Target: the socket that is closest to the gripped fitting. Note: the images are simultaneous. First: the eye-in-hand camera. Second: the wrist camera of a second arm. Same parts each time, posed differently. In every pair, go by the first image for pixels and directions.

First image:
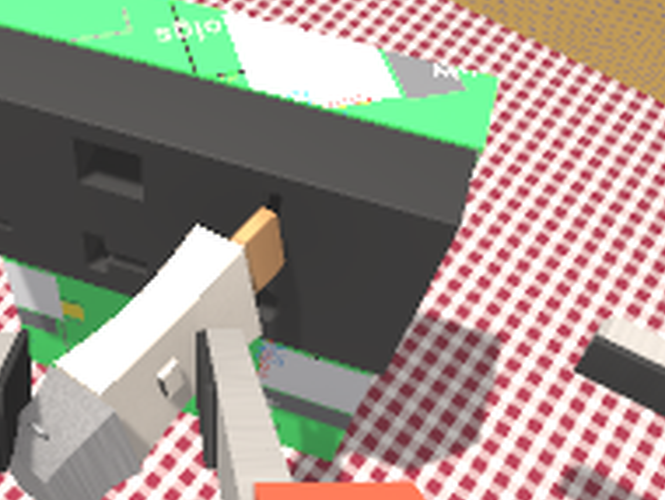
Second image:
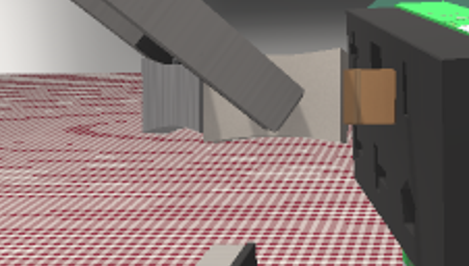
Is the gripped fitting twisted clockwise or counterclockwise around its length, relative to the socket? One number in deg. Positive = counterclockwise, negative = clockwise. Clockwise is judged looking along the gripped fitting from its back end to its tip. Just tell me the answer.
17

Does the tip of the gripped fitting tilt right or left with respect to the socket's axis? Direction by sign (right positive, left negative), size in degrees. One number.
21

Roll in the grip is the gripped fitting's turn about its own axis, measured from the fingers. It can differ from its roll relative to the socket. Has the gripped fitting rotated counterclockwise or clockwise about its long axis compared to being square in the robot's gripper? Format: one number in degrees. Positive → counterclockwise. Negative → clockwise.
17

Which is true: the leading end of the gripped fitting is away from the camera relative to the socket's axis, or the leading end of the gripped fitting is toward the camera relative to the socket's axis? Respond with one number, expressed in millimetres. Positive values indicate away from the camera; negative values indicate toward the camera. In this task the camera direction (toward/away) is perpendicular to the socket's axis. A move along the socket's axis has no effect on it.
1.2

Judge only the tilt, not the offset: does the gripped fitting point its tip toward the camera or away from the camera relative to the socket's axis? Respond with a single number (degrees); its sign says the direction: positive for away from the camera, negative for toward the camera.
-2
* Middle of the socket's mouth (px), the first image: (268, 215)
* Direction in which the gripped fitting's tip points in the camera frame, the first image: [0.66, -0.63, 0.41]

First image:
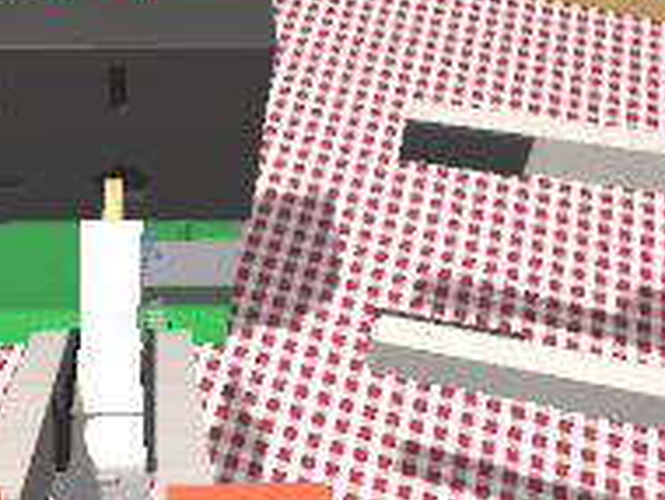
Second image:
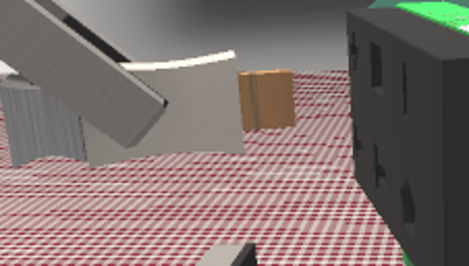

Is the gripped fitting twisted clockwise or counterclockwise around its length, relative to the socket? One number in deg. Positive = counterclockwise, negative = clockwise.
0

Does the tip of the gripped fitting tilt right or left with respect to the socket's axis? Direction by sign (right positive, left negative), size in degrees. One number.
0

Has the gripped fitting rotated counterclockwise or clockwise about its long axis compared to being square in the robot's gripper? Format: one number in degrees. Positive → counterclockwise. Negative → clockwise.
0

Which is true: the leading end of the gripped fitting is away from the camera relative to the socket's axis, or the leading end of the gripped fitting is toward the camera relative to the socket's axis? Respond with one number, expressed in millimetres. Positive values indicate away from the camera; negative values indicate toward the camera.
0.0

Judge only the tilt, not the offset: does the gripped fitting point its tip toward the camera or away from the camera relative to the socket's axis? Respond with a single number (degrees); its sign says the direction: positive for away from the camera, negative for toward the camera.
0
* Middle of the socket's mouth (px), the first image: (117, 91)
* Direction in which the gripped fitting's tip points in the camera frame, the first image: [-0.01, -0.84, 0.54]

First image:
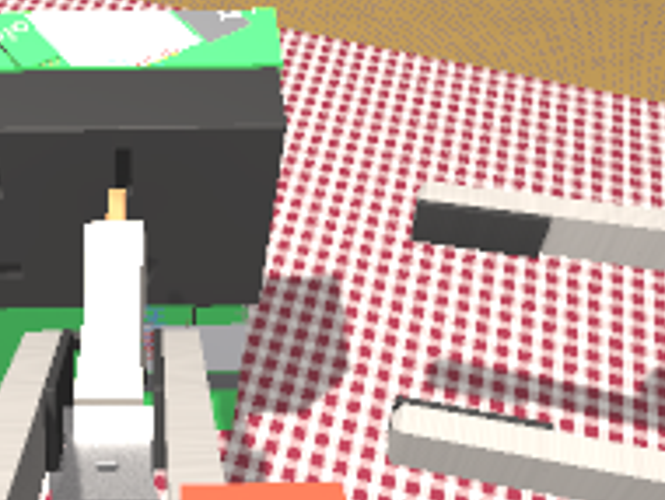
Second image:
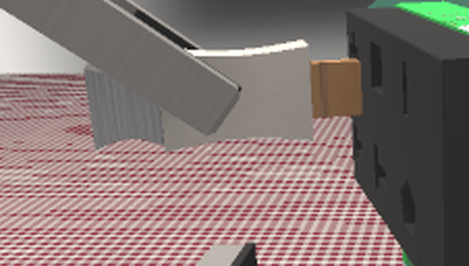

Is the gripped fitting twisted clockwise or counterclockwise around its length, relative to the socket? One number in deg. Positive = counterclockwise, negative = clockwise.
0

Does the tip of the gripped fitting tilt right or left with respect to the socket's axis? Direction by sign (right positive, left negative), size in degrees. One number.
1

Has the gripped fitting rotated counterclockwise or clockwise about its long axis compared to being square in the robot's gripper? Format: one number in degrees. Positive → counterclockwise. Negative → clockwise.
0

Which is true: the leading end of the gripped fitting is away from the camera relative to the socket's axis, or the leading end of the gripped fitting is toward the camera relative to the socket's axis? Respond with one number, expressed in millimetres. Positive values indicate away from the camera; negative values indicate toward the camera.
-1.3

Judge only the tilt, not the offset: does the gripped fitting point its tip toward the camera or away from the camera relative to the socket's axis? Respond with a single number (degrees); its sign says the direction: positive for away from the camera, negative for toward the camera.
1
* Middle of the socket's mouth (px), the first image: (123, 173)
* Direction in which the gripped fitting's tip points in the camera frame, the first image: [-0.01, -0.78, 0.63]

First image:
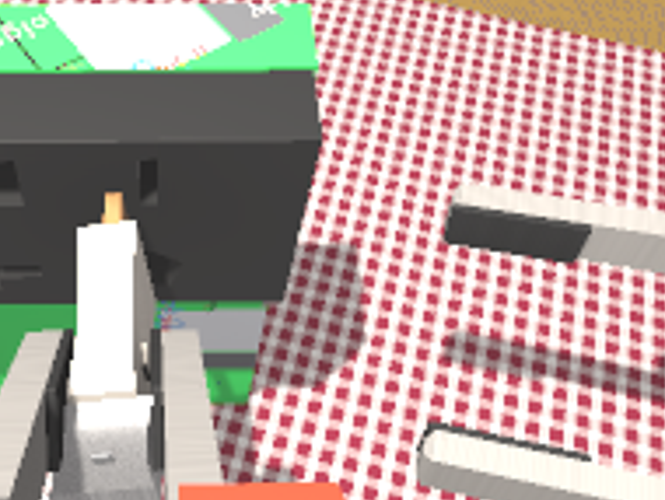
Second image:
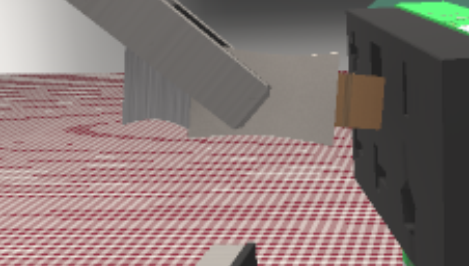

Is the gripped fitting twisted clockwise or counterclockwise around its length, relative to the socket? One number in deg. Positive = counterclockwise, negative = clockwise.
9

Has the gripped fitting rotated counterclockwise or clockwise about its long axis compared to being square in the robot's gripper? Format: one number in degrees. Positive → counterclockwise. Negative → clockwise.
9

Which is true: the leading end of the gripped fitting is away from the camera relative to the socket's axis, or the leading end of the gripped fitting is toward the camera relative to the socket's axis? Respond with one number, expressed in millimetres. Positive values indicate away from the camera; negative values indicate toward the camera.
4.8

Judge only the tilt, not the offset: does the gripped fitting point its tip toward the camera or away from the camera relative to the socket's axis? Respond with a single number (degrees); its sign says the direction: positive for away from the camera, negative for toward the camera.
9
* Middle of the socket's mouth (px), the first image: (148, 182)
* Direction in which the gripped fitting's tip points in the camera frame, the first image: [-0.01, -0.74, 0.67]

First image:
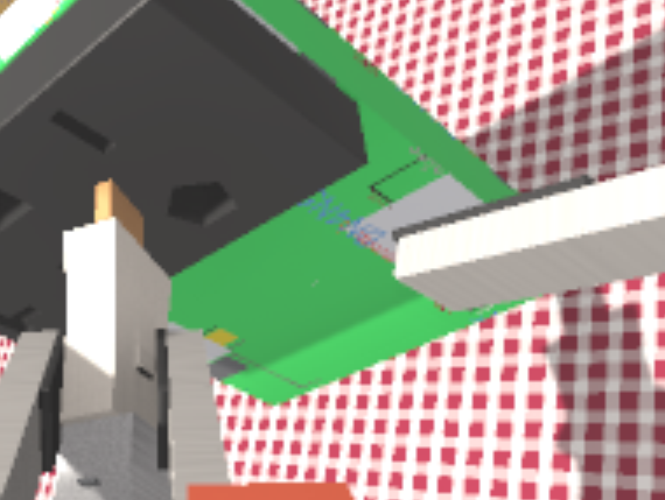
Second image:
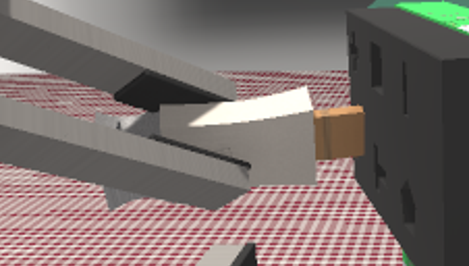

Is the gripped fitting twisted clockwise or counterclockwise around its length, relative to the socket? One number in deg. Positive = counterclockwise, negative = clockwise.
-21

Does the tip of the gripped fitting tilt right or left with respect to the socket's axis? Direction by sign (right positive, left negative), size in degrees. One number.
-1

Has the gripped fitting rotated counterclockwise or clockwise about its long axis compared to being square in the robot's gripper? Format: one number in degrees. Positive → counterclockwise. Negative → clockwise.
25

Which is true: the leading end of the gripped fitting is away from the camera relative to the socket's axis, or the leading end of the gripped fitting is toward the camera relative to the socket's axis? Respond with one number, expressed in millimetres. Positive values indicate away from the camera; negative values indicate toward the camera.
6.6

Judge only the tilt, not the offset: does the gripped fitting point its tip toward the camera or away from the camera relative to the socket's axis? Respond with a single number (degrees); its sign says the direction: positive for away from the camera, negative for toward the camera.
-2
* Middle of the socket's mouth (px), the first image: (83, 132)
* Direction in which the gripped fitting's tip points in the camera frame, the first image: [-0.01, -0.84, 0.54]

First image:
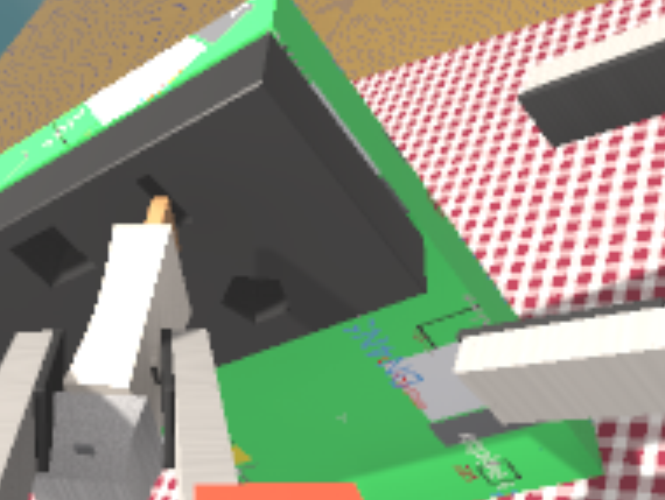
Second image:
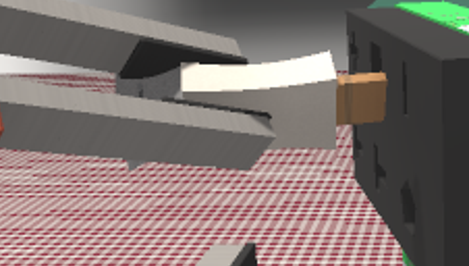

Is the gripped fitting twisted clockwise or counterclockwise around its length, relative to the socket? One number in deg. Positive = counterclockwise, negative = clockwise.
-29

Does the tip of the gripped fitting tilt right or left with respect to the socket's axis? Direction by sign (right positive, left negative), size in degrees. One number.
0

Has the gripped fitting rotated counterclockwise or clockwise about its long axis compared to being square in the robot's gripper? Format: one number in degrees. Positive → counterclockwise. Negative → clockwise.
10

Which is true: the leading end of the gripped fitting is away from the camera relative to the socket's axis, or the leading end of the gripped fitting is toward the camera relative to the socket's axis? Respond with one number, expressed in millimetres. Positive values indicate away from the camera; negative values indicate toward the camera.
0.4

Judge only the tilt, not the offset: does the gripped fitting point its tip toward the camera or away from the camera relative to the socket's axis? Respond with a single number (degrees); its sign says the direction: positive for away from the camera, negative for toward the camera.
-2
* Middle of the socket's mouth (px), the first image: (164, 201)
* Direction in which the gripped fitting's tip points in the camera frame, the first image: [0.19, -0.71, 0.68]
